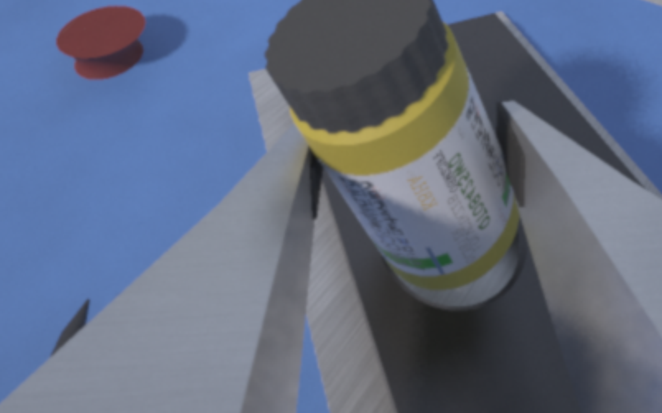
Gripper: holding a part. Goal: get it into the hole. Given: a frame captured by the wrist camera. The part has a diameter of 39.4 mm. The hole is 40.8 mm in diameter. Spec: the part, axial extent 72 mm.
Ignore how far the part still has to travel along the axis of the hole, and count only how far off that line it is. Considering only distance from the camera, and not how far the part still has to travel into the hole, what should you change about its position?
Move it farther from the camera
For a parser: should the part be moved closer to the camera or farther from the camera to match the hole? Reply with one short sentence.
It should be moved farther from the camera.
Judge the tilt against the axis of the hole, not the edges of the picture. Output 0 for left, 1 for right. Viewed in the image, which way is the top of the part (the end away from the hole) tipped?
0
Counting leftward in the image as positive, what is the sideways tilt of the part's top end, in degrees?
21°
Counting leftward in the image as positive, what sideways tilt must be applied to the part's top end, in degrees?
-21°
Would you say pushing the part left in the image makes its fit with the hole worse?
Yes
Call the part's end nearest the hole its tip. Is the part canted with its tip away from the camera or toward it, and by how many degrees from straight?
Tip away from the camera, 5°
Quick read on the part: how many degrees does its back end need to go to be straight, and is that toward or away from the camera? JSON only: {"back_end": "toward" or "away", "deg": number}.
{"back_end": "away", "deg": 5}
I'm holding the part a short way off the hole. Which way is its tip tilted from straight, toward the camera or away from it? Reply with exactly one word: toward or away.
away
